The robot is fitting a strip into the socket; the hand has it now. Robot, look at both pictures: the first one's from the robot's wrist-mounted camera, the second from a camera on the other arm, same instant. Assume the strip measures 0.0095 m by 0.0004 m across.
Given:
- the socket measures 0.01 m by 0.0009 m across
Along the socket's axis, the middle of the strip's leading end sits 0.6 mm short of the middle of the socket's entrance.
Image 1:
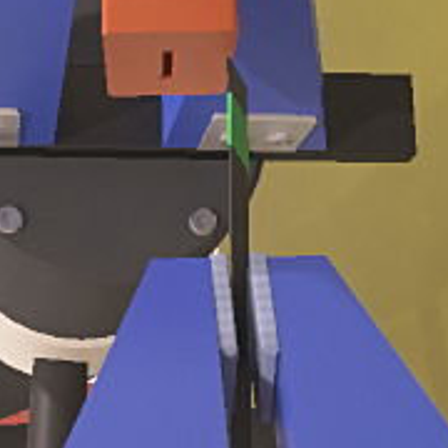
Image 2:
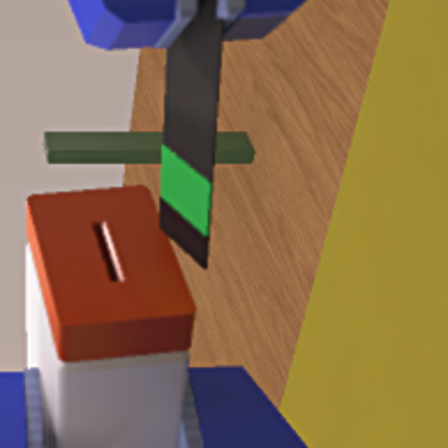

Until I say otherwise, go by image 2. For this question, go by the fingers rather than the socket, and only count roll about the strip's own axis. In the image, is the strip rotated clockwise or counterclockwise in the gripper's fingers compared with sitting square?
counterclockwise
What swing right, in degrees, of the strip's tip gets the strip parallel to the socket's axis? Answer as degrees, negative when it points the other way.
-3
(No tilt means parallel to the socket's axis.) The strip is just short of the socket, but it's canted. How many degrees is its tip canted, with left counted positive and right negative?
-3°
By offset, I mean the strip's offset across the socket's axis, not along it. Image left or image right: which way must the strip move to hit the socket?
Image left
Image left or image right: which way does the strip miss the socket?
Image right
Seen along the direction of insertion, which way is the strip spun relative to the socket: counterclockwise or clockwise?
It's spun counterclockwise.
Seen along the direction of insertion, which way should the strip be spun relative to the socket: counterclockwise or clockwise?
It should be spun clockwise.
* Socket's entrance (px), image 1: [168, 65]
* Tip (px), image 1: [237, 73]
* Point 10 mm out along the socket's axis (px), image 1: [170, 153]
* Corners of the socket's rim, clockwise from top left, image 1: [165, 51], [173, 51], [171, 79], [163, 79]
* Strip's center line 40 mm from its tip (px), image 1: [241, 427]
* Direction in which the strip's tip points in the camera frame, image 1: [0.00, -0.98, 0.20]
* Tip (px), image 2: [182, 247]
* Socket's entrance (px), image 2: [106, 250]
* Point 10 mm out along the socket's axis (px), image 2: [111, 170]
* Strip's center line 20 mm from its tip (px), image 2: [192, 68]
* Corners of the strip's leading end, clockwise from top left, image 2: [158, 227], [162, 227], [207, 268], [204, 269]
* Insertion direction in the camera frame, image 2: [0.01, 0.71, 0.70]
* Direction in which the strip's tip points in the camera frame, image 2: [0.04, 0.77, 0.64]
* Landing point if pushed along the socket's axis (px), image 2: [182, 252]
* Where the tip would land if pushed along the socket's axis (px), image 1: [237, 68]
